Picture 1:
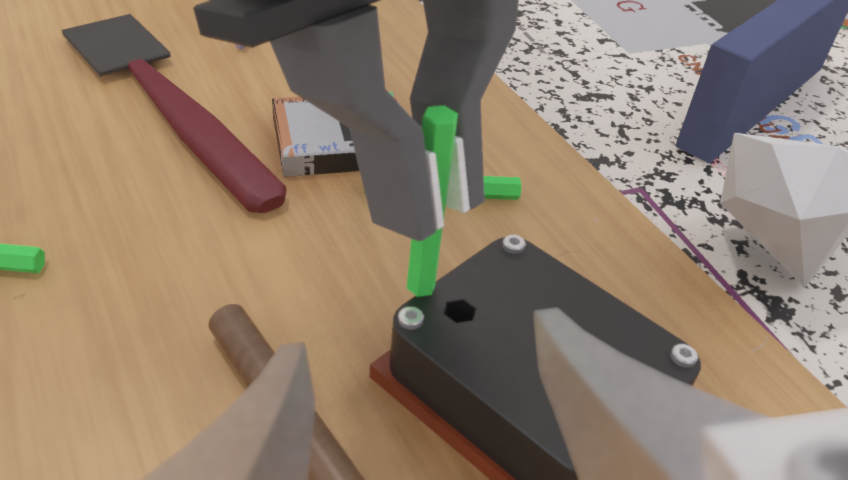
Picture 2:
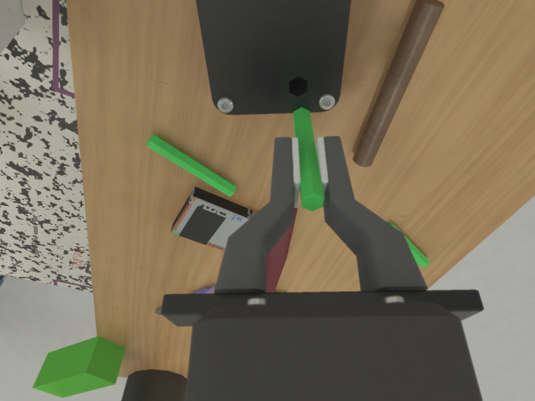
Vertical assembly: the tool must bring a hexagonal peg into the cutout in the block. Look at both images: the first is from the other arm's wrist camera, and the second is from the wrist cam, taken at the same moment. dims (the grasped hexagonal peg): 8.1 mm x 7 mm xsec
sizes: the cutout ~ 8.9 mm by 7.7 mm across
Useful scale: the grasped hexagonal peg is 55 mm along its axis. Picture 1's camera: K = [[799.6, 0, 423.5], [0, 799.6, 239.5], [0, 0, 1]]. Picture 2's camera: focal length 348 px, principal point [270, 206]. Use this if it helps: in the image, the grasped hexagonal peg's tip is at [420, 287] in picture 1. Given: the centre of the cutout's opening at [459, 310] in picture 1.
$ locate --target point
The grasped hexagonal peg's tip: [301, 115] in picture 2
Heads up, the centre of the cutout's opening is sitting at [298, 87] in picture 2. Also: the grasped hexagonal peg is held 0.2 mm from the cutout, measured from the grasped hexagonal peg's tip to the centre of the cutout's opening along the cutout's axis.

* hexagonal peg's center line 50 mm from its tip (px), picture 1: [438, 132]
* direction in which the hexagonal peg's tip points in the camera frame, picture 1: [-0.08, 0.74, 0.67]
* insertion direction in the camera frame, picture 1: [-0.08, 0.74, 0.67]
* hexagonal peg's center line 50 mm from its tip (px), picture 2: [311, 193]
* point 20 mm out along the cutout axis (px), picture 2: [301, 112]
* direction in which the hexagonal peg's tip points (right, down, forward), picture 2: [0.00, -0.70, 0.71]
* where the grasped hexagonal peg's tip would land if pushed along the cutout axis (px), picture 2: [301, 115]
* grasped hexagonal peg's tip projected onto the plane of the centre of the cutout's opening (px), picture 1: [420, 287]
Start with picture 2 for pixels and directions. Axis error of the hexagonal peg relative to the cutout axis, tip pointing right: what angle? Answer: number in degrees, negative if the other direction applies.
0
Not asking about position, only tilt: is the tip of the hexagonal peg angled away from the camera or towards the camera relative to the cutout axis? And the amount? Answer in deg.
0°
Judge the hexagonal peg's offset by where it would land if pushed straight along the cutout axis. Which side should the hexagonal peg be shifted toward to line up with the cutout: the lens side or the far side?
the lens side
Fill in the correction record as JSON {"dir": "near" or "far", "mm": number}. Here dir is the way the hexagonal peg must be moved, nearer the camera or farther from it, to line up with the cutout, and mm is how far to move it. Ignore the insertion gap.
{"dir": "near", "mm": 13}
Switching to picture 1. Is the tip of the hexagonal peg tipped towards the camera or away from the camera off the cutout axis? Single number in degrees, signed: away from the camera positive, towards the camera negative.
0
